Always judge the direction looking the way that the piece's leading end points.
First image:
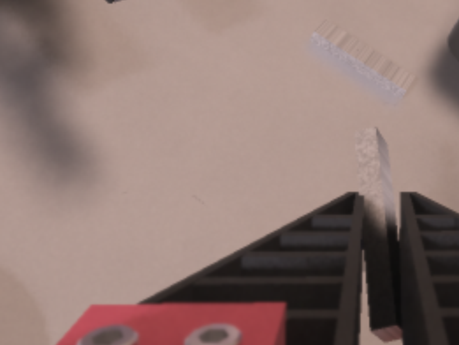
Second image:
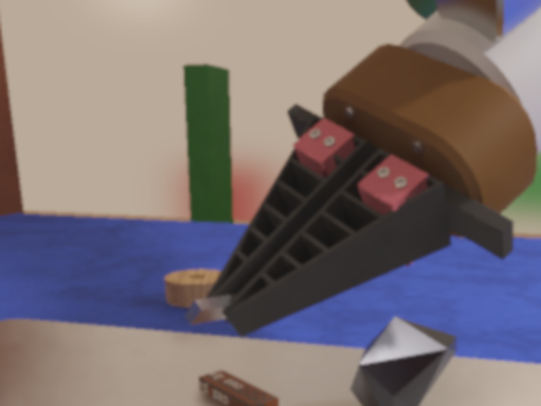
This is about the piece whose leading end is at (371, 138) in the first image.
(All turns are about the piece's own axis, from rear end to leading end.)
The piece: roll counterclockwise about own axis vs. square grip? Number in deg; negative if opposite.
18
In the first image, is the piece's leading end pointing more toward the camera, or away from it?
away
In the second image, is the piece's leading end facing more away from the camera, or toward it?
toward
